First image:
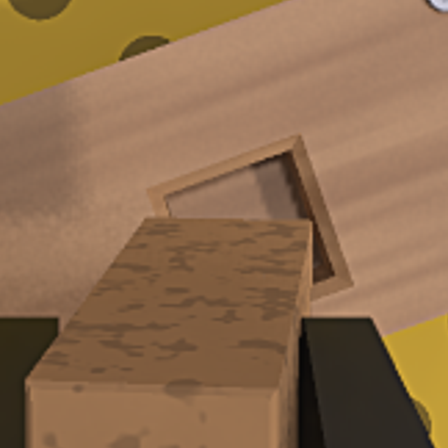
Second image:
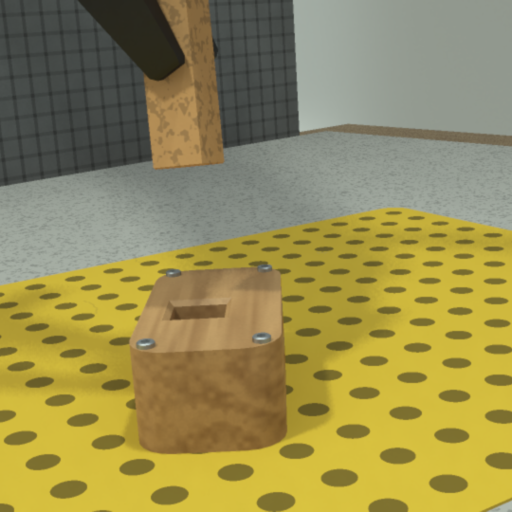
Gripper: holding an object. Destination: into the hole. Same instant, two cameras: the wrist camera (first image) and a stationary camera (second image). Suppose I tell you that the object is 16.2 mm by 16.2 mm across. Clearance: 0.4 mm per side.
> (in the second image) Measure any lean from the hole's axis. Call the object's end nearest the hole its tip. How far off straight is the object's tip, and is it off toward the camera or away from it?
9°, toward the camera

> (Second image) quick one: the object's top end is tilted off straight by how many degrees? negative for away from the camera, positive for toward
-9°

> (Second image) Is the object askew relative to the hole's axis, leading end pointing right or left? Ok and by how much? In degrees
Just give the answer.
right, 1°

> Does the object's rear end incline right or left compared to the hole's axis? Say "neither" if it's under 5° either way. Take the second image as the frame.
neither

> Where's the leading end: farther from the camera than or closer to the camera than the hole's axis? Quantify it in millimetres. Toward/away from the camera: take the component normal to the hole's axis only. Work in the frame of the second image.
farther, 5.0 mm

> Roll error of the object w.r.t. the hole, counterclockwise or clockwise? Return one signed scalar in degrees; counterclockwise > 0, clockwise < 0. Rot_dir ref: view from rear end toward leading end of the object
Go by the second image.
-20

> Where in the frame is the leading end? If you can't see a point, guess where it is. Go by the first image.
[228, 299]

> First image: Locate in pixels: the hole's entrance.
[250, 237]

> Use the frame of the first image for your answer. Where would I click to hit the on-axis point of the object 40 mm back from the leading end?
[181, 423]

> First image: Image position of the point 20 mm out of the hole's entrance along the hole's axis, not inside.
[261, 256]

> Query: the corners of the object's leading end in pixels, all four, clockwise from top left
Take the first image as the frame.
[151, 220], [308, 224], [305, 377], [151, 371]

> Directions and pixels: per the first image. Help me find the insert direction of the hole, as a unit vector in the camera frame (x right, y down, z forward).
[0.01, -0.11, 0.99]

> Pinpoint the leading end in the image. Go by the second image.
[189, 166]

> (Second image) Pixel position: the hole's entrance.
[197, 308]

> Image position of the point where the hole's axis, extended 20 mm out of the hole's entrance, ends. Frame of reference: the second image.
[192, 246]

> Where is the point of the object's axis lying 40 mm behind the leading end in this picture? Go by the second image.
[176, 33]

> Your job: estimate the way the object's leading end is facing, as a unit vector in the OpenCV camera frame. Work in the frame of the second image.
[0.09, 0.99, 0.09]

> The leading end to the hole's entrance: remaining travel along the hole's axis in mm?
43.8 mm

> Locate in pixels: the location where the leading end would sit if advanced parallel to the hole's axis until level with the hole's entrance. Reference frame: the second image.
[200, 303]

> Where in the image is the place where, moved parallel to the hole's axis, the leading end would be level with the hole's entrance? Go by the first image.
[210, 248]
